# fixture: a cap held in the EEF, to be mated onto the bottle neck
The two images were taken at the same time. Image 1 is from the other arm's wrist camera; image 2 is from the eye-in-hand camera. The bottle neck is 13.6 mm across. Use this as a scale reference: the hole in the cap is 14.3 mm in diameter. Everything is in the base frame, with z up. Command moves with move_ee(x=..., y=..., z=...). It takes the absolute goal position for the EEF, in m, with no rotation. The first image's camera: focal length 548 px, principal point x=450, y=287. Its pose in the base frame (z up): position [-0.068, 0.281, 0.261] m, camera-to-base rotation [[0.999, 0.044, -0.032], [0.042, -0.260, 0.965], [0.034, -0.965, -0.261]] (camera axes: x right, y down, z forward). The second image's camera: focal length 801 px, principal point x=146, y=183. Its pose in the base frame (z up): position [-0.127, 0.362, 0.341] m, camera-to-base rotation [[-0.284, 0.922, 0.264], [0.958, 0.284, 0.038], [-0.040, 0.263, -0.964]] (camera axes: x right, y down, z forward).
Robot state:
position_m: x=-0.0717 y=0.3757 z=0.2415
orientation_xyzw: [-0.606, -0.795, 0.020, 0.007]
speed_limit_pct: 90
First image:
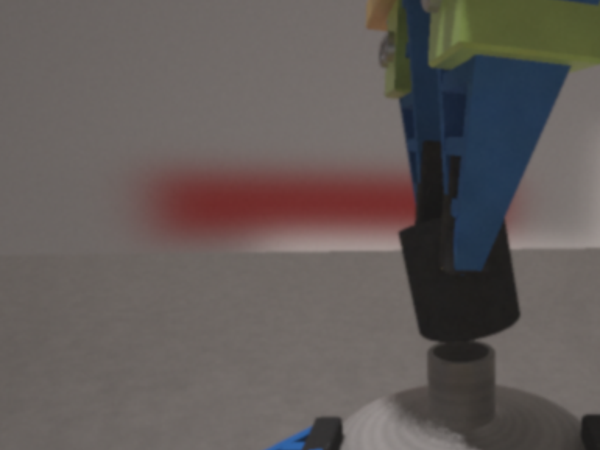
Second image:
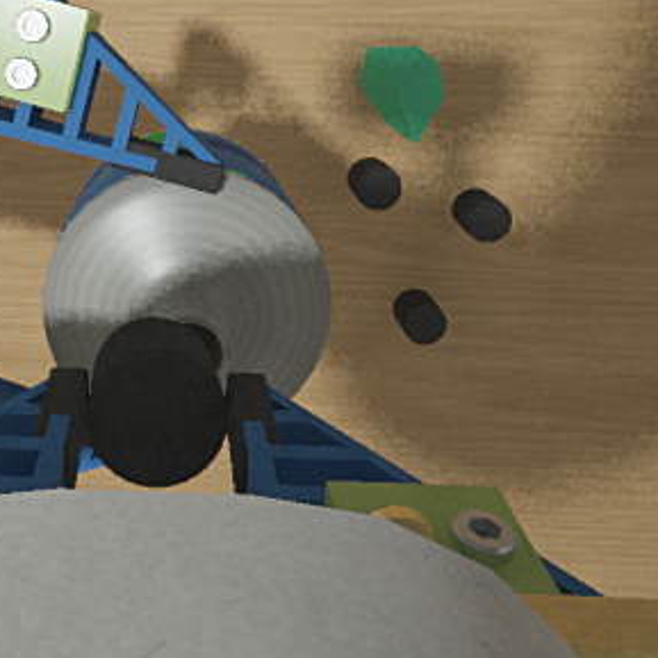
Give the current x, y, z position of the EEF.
x=-0.0717 y=0.3757 z=0.2415
